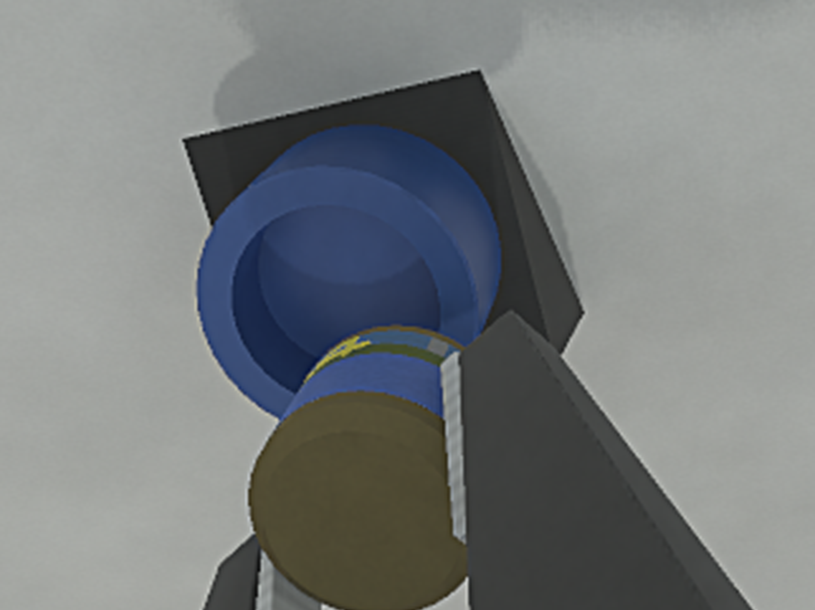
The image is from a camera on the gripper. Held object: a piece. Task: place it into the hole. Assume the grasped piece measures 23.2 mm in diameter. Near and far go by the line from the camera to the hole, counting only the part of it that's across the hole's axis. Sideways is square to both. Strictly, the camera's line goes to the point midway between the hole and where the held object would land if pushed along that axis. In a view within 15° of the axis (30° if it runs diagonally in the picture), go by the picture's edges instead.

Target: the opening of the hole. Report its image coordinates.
(335, 308)
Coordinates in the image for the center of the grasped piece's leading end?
(408, 418)
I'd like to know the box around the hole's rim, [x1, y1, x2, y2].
[231, 205, 439, 406]
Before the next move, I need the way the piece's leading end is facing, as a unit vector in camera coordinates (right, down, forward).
[0.15, -0.41, 0.90]
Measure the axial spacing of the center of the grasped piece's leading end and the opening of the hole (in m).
0.0144
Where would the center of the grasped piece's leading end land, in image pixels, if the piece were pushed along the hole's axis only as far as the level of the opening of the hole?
(432, 366)
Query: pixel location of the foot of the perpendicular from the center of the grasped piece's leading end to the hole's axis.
(303, 355)
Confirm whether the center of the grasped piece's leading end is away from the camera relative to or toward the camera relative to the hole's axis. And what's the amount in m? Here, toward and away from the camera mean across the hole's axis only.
0.0005 m away
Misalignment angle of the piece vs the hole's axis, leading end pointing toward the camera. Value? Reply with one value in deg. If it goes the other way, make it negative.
0
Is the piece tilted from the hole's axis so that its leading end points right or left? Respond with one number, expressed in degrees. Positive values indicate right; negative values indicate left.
0
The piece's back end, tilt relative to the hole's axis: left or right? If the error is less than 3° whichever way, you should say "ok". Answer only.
ok
